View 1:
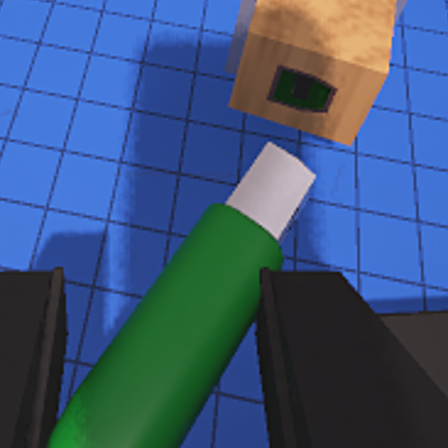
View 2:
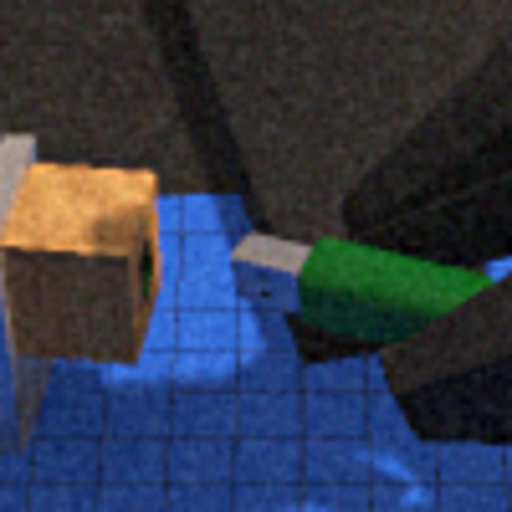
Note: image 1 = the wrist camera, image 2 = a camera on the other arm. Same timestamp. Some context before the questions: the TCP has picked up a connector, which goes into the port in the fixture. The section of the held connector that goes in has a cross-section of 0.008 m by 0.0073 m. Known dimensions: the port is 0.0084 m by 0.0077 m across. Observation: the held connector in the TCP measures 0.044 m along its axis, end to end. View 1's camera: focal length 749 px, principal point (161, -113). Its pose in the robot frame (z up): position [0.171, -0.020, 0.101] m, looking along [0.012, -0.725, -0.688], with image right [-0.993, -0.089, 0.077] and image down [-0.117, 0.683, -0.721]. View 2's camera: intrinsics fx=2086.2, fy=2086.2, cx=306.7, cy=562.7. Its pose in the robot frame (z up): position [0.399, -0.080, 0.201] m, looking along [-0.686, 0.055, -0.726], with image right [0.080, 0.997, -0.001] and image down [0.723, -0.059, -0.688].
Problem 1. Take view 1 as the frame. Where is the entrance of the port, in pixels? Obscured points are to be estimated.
(301, 91)
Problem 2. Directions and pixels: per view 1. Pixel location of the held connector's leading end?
(289, 171)
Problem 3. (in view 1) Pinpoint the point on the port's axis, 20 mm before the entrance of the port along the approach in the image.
(276, 216)
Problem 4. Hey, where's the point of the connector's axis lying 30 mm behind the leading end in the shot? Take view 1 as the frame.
(160, 369)
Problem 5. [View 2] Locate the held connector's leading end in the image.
(242, 261)
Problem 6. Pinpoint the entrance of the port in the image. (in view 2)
(146, 270)
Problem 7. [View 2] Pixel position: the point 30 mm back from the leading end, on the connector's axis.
(425, 308)
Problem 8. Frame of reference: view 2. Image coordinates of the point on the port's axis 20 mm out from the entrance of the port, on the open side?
(276, 281)
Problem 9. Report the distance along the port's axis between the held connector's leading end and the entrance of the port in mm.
14.9 mm
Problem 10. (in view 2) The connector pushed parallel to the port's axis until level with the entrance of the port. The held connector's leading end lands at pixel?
(145, 253)
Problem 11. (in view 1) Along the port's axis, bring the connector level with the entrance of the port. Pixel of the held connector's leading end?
(306, 81)
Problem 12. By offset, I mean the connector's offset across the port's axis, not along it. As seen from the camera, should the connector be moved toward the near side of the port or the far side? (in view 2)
far
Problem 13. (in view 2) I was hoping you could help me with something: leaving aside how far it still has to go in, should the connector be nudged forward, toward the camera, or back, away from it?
back
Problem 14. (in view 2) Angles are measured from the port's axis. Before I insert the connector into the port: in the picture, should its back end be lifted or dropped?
Lifted
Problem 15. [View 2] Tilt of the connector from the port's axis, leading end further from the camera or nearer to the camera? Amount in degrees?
Further, 17.0 degrees
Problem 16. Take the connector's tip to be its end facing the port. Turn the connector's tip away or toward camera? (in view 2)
toward
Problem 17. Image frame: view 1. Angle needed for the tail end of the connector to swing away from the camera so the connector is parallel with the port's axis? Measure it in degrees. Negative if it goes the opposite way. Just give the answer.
5.9
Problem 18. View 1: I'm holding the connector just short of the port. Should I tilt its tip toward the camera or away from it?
Toward the camera.
